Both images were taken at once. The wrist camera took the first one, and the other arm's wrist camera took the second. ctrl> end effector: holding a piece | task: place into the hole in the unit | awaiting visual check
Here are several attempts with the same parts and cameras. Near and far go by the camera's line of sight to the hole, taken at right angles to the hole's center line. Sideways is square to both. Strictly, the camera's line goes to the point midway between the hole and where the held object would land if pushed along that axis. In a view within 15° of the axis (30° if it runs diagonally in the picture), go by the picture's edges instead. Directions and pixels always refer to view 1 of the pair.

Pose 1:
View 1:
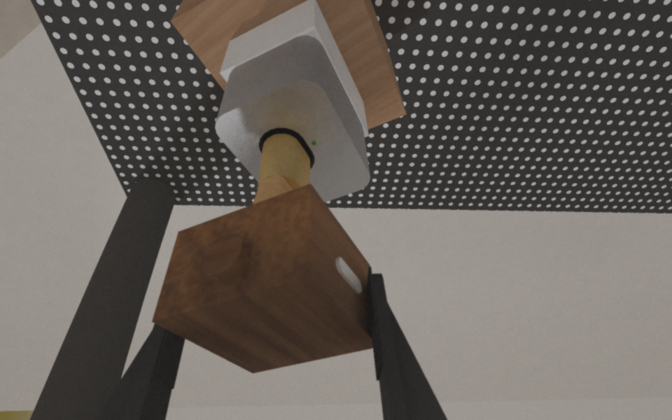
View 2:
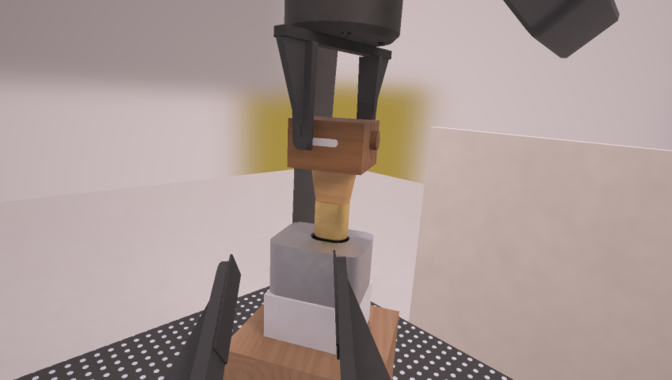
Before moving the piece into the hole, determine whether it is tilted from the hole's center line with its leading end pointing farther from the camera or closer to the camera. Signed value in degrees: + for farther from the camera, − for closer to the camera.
0
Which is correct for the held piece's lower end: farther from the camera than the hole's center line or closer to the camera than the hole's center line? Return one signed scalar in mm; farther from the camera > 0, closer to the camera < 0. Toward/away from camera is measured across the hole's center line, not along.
-0.6
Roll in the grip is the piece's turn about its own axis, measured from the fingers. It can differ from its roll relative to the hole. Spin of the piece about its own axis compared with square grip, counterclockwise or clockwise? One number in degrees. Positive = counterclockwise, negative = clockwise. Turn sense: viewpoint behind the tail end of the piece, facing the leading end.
+24
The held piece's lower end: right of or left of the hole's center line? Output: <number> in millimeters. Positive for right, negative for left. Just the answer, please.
-0.1
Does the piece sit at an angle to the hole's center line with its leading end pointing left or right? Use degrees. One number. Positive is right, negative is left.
0
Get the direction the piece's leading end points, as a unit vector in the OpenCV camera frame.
[-0.04, -0.74, 0.67]

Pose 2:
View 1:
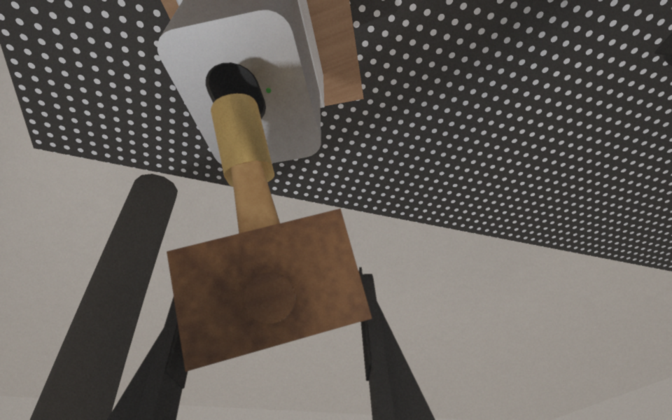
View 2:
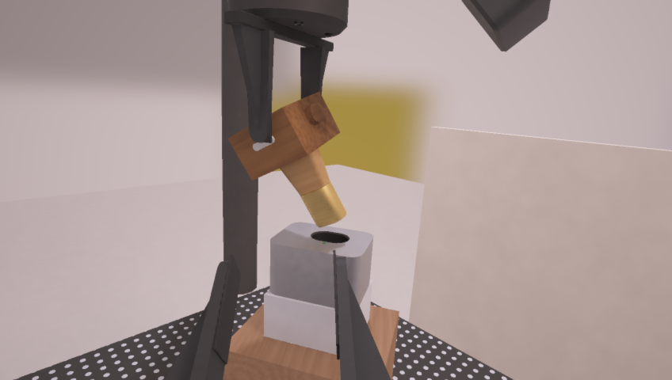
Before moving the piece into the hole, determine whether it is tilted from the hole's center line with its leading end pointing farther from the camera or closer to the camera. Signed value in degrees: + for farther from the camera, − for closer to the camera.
-21
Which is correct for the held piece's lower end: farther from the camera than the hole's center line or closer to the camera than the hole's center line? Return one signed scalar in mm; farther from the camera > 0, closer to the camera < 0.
-2.4
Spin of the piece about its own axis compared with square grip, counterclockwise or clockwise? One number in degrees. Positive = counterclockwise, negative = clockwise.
-3
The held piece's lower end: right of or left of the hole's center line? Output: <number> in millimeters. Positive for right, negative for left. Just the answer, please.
+1.1
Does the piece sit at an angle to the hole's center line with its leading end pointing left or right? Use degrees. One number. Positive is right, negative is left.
-22
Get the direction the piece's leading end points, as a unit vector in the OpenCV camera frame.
[-0.26, -0.93, 0.25]

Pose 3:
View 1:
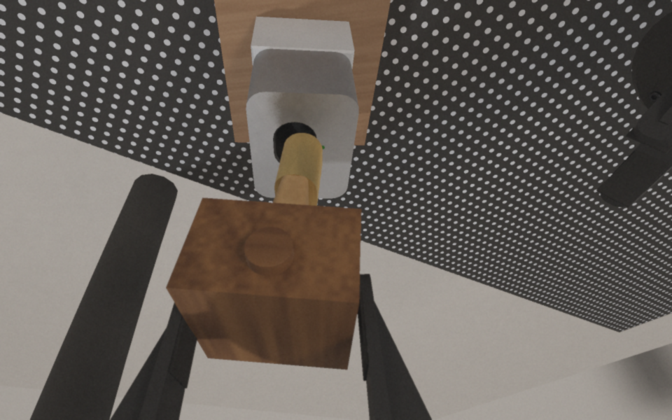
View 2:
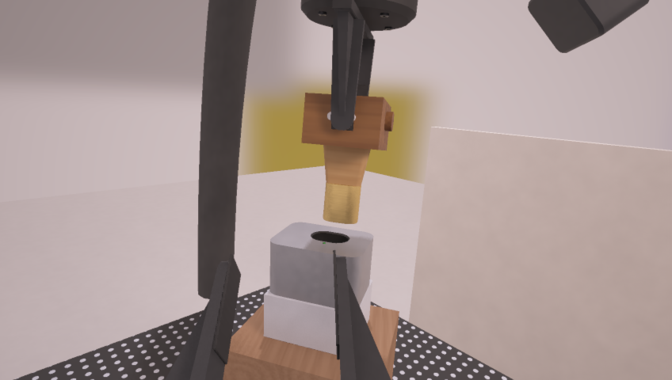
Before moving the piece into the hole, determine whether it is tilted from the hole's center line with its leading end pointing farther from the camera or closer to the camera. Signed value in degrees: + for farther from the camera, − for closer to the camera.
0
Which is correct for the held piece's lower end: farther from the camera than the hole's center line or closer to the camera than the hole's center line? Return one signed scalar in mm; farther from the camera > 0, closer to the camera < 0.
-7.6
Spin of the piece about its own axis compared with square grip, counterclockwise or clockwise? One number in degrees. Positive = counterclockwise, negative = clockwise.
-3
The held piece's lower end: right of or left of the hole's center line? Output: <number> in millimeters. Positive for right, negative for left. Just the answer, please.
+3.9
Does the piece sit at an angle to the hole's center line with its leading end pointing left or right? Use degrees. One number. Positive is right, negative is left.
+7
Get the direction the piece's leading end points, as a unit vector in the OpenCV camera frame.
[0.07, -0.74, 0.66]

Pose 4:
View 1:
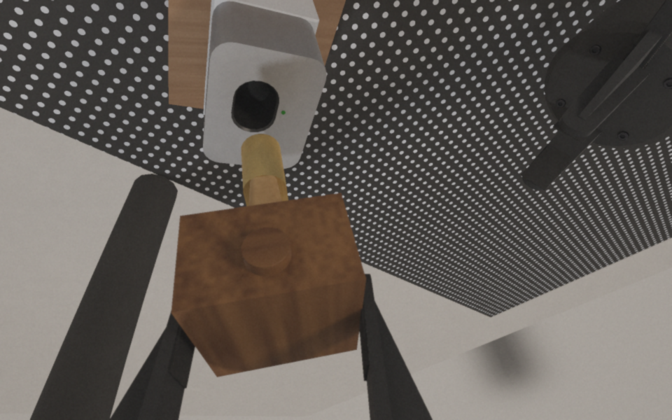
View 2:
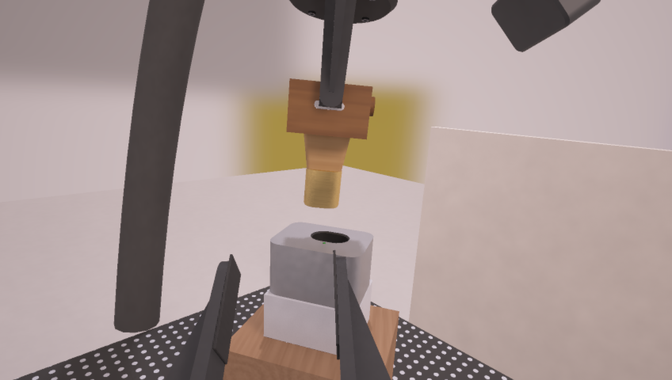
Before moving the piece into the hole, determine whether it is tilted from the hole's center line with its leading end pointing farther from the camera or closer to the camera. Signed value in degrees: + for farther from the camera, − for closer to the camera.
+2
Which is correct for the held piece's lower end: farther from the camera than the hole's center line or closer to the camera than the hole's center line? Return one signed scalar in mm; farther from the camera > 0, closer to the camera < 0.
+7.3
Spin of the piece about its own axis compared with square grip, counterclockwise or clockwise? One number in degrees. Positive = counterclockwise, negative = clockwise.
-1
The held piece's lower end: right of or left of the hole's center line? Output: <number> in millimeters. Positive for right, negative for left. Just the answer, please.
+1.2
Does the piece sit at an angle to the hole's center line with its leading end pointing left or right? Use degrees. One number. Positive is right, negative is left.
-1
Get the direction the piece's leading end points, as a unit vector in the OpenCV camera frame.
[-0.19, -0.74, 0.65]

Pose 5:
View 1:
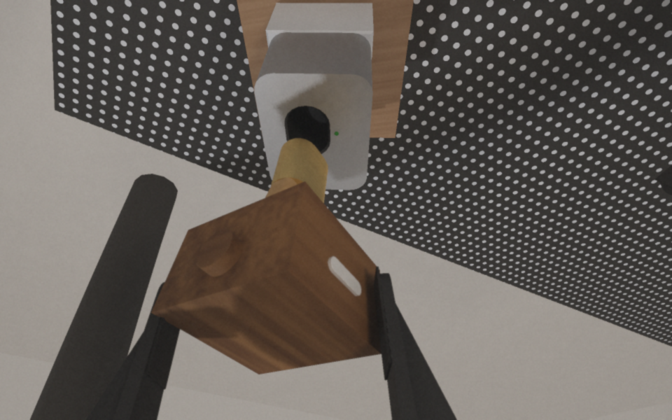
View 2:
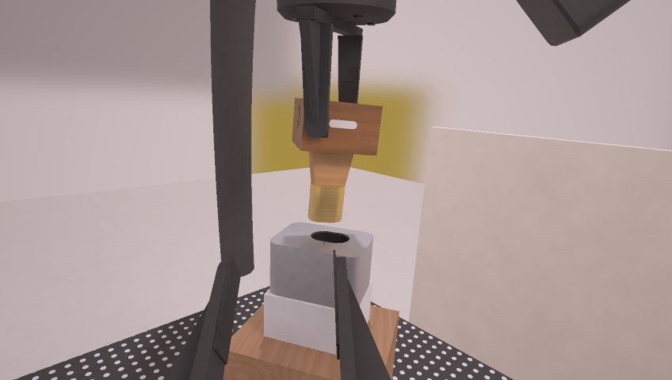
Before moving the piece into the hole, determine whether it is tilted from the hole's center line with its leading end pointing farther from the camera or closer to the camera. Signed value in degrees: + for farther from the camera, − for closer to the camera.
+2
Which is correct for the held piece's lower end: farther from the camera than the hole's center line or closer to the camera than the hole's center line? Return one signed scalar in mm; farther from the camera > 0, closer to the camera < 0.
+4.6
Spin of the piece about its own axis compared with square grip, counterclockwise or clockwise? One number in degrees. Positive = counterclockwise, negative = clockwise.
+30
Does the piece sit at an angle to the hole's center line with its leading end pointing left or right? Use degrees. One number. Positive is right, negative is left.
+2
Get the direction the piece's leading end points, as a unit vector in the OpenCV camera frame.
[0.08, -0.72, 0.69]

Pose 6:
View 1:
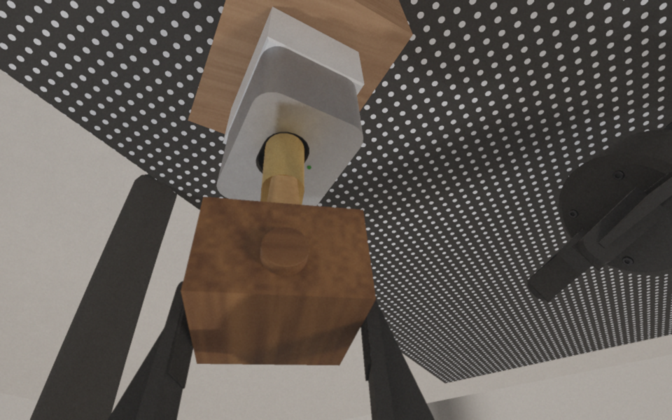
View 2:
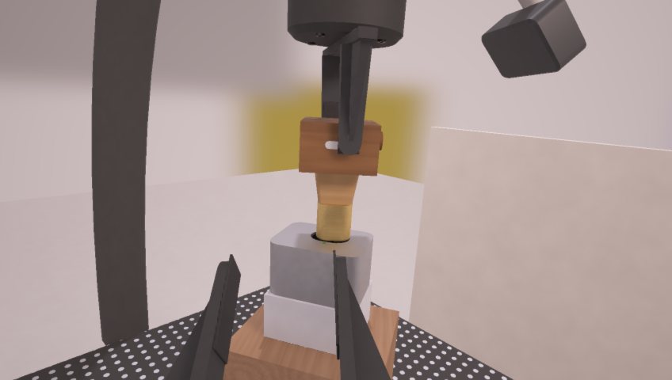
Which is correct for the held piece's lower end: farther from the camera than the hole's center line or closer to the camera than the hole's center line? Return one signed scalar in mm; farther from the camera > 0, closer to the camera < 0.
-2.0
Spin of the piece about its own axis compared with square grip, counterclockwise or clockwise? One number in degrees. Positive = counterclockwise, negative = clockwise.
-11
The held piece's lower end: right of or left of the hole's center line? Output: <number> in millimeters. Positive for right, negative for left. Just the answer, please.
+0.6
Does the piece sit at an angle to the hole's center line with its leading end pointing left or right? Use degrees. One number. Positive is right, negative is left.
-1
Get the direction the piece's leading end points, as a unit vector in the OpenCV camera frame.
[-0.05, -0.74, 0.67]
